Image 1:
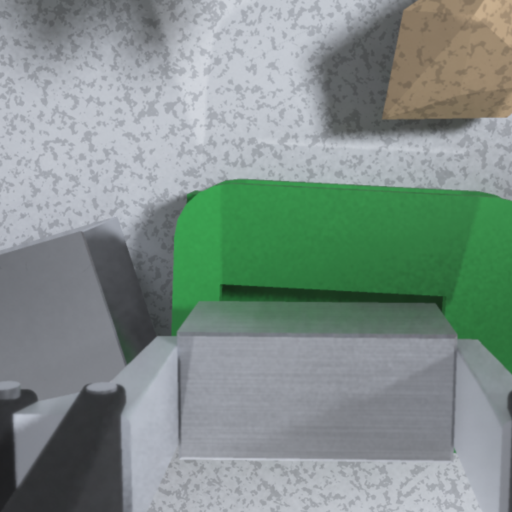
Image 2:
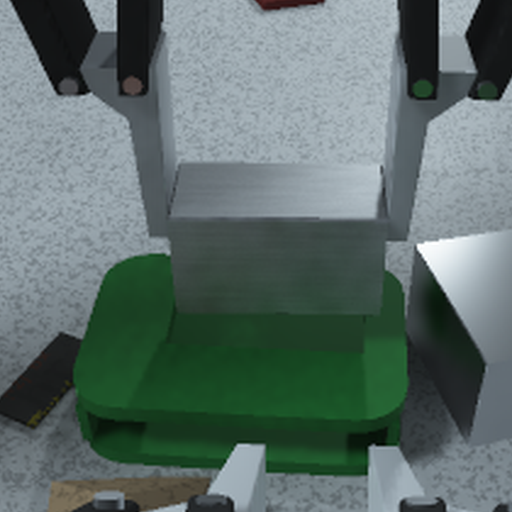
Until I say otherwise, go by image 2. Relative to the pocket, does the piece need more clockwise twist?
Yes.

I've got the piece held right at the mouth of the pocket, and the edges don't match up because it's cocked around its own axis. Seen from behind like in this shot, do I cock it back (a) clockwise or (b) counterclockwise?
a

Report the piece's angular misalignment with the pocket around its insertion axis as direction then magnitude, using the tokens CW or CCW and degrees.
CCW 2.6

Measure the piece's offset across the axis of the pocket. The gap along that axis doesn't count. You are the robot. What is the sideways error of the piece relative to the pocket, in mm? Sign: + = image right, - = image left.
+3.4 mm

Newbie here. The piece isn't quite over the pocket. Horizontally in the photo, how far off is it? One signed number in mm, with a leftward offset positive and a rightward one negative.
-3.4 mm

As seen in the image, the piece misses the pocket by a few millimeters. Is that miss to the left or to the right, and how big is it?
To the right, 3.4 mm
